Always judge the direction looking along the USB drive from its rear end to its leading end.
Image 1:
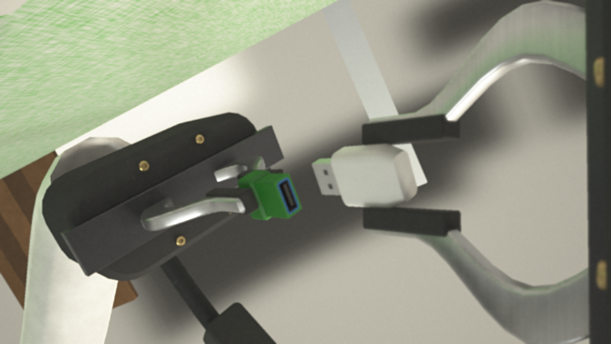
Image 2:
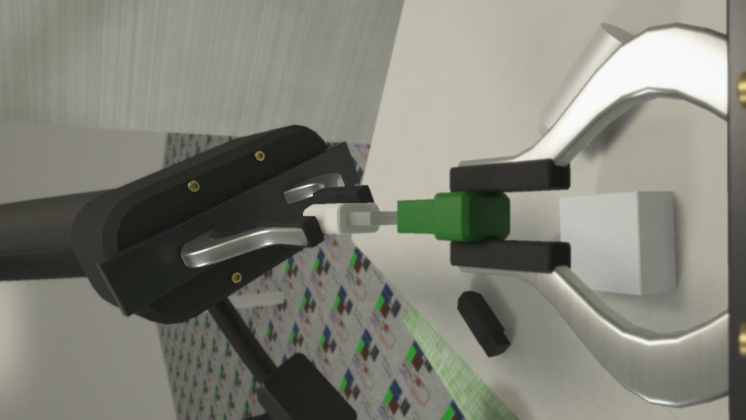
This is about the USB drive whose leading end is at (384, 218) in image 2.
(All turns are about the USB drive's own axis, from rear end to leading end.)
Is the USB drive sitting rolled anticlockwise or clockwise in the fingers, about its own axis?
anticlockwise
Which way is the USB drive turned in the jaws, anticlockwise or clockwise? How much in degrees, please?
anticlockwise, 25°
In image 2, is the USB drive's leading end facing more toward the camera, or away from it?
toward
